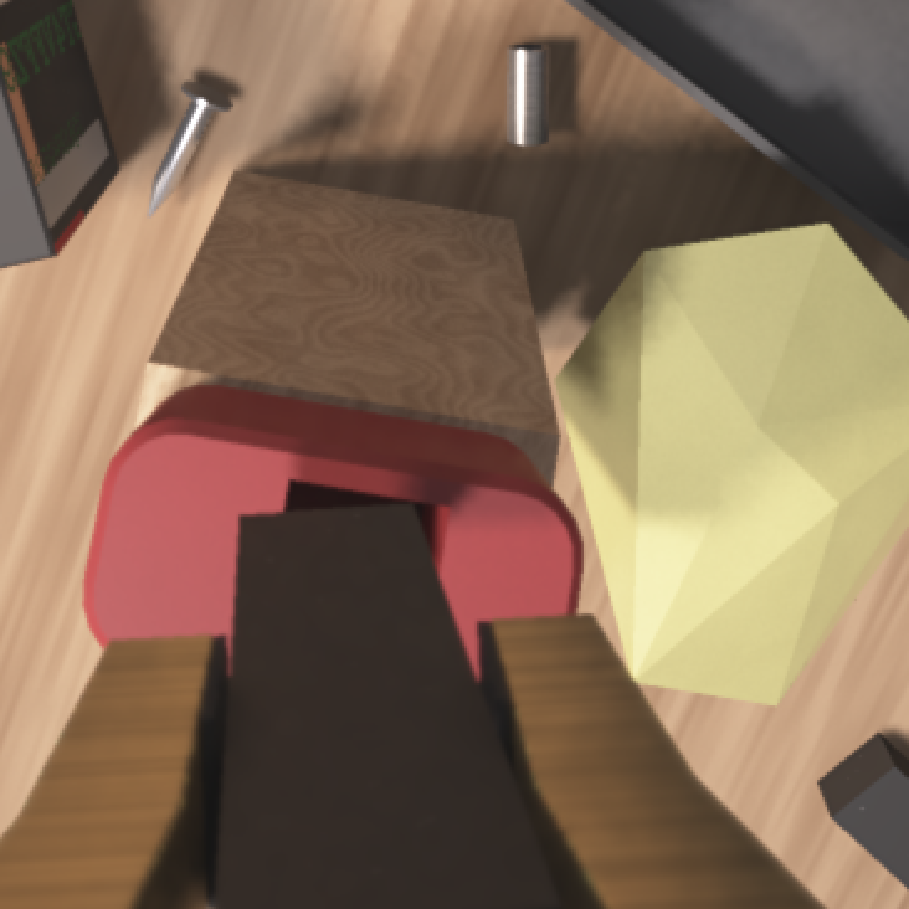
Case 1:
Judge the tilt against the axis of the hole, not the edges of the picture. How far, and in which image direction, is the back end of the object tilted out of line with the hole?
3° to the right

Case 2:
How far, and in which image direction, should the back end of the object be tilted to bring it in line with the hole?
3° to the left

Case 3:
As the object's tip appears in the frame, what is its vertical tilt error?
Tip tilted up

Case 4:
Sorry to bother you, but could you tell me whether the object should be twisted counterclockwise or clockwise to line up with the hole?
Clockwise

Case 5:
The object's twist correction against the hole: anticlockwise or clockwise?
The twist correction is clockwise.

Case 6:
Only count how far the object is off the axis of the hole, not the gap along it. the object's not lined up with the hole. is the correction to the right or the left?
to the right

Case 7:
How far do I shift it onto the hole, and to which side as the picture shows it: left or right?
4.3 mm to the right

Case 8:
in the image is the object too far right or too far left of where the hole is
too far left

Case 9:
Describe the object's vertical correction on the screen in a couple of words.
Move it down

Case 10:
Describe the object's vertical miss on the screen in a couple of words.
Too far up

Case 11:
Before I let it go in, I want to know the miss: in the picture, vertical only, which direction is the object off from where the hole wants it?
Up
